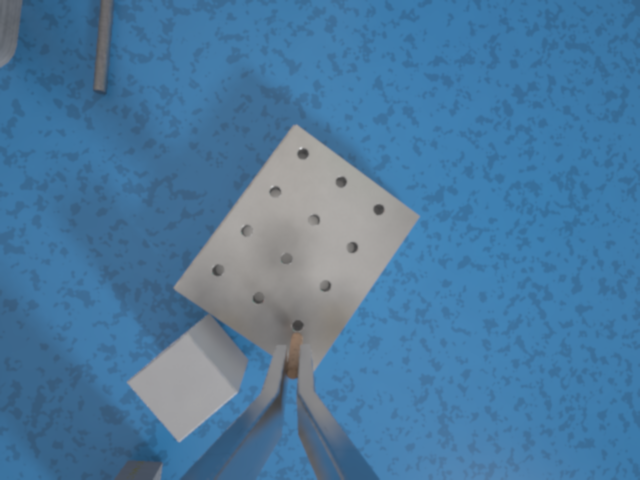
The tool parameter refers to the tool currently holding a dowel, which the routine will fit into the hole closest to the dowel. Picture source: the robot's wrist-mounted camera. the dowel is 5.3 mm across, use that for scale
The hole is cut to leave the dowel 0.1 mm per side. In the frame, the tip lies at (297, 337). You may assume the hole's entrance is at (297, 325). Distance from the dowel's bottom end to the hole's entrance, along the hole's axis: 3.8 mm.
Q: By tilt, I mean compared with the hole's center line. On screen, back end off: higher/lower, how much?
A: Lower, 10°
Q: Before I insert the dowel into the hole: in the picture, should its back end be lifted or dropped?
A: Lifted
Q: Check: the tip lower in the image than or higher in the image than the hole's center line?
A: Lower
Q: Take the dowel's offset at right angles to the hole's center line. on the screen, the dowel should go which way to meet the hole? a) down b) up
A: b
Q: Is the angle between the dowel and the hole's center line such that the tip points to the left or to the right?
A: Right
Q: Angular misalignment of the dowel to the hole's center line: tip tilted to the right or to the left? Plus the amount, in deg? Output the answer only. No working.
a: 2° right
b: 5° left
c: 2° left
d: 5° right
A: d
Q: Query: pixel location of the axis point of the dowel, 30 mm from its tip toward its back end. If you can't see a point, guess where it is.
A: (293, 370)
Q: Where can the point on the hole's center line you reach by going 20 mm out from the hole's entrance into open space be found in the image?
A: (299, 336)
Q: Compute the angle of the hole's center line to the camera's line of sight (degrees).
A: 13°
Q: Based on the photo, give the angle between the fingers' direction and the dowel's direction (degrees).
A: 5°
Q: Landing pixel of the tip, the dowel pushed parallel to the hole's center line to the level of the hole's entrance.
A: (296, 335)
